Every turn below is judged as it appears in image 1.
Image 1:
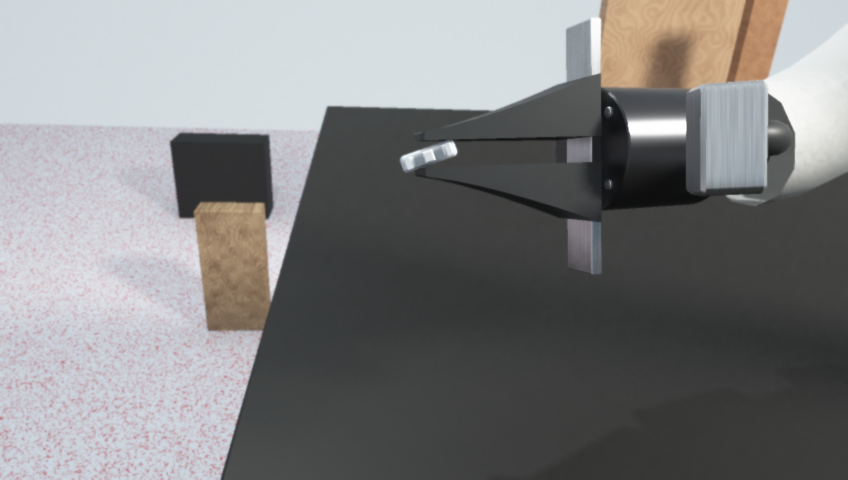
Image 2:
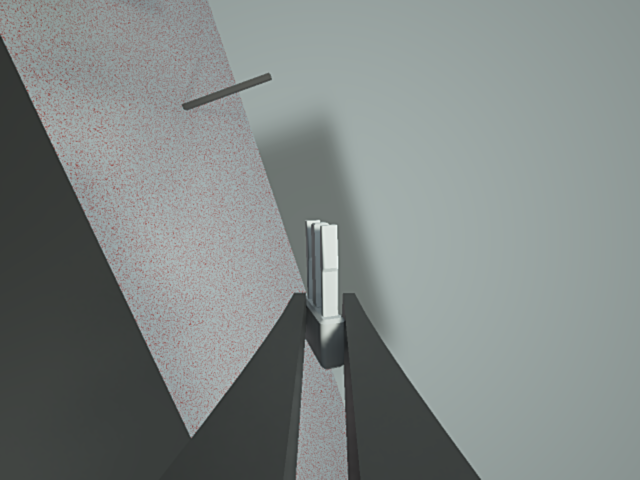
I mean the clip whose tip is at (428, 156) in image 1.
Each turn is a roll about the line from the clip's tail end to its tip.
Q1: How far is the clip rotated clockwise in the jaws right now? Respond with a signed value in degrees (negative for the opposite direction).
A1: -17

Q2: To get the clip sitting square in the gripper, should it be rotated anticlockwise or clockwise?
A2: Clockwise
